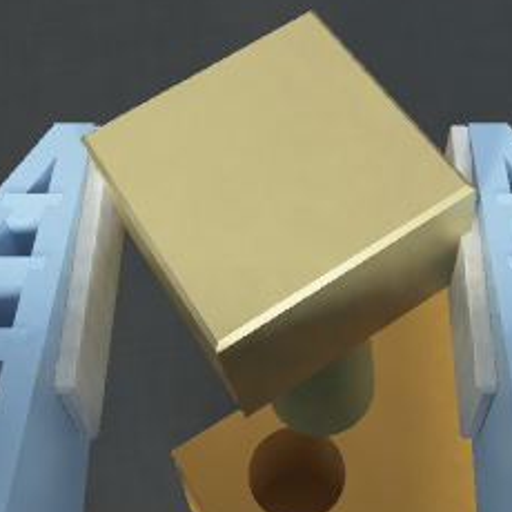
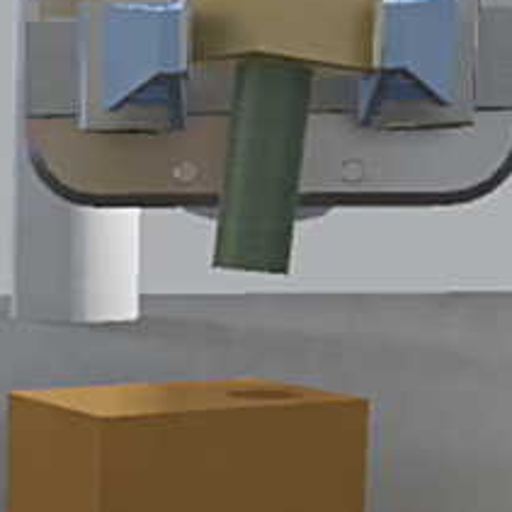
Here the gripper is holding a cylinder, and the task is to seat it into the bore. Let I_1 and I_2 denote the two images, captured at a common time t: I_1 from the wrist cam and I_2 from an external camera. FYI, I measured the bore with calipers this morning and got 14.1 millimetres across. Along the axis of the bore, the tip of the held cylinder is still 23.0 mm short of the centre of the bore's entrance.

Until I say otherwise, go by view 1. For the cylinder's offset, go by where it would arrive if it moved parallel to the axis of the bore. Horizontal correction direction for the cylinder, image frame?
left
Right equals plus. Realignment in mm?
-3 mm
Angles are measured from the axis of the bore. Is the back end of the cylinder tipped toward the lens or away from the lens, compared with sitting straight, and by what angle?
Toward the lens, 3°
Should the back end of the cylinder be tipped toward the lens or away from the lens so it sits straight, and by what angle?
Away from the lens, 3°
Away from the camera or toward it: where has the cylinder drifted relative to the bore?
Away from it
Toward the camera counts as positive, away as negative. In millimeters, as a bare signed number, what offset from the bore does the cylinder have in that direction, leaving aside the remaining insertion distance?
-4
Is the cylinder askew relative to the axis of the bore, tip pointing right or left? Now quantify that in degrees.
5° right
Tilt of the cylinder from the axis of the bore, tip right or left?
right
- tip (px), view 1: (321, 383)
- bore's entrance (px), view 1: (296, 473)
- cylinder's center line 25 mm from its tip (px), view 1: (301, 299)
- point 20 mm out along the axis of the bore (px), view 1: (295, 422)
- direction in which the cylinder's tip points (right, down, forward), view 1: [0.09, 0.53, 0.84]
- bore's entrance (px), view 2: (264, 394)
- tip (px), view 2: (249, 271)
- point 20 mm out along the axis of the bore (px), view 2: (267, 286)
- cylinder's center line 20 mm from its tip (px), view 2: (263, 160)
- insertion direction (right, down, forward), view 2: [0.01, 0.99, 0.15]
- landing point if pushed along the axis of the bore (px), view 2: (246, 396)
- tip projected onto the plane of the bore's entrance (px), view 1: (319, 445)
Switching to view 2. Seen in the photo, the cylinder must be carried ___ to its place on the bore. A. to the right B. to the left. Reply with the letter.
A
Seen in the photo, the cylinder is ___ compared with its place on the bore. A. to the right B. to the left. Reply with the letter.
B
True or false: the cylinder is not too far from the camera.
True
